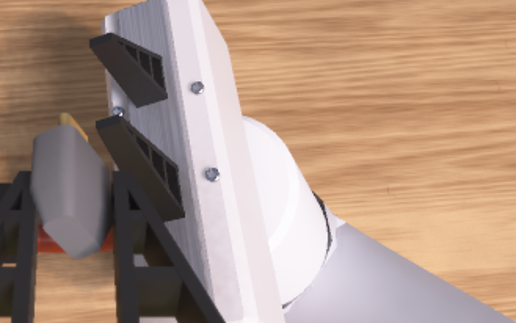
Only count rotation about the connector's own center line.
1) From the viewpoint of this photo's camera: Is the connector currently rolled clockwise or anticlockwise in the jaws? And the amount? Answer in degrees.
Anticlockwise, 30°
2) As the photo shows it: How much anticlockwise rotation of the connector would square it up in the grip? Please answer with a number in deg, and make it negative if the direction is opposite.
-30
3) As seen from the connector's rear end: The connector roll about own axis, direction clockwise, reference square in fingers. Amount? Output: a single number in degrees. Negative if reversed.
-30
